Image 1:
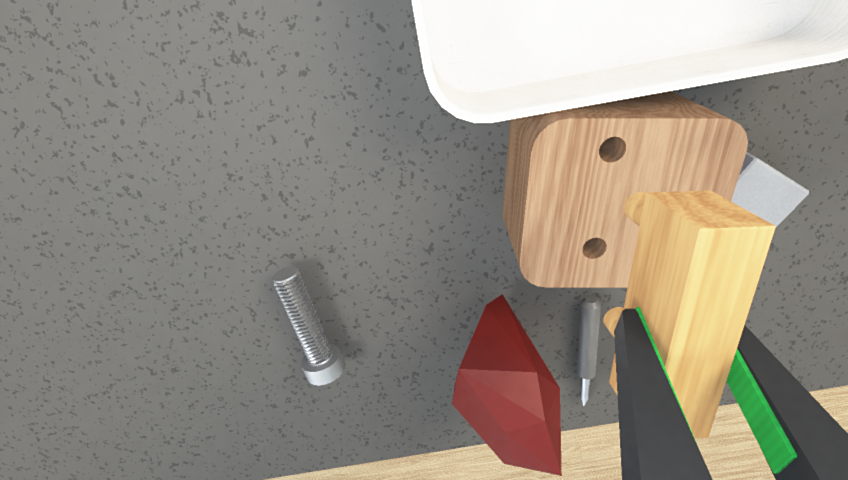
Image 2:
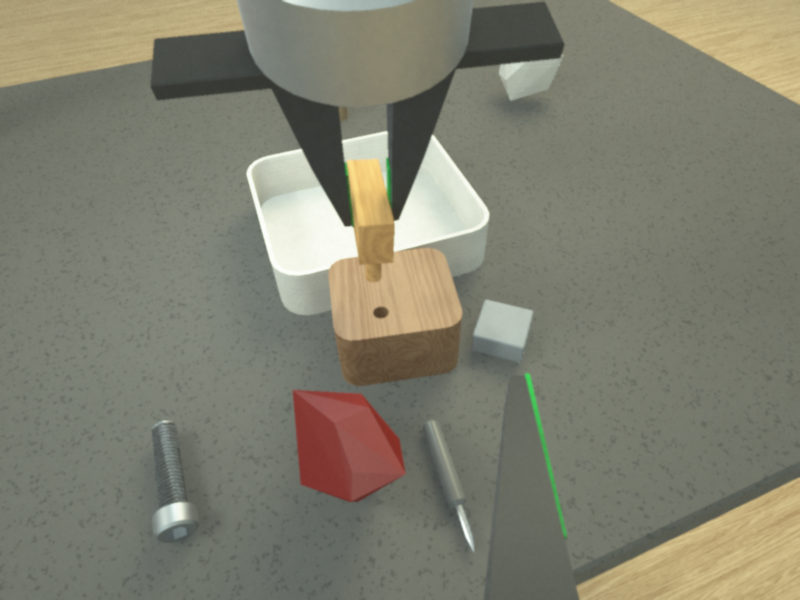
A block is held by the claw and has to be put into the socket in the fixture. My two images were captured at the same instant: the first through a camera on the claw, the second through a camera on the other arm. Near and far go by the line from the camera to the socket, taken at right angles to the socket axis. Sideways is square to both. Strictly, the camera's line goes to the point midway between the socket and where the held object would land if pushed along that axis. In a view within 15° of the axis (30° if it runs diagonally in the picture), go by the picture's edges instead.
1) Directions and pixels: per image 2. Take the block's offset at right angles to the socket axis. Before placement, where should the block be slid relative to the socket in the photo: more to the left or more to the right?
It should be slid more to the right.

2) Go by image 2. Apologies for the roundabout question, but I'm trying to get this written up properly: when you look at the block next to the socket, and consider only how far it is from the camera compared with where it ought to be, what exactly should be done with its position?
Move it farther from the camera

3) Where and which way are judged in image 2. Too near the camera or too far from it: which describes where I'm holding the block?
Too near the camera.

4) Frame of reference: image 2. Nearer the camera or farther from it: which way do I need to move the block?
Farther from it.

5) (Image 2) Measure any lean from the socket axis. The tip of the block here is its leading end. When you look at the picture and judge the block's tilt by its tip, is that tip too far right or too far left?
The tip is too far left.

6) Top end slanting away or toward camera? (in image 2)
away
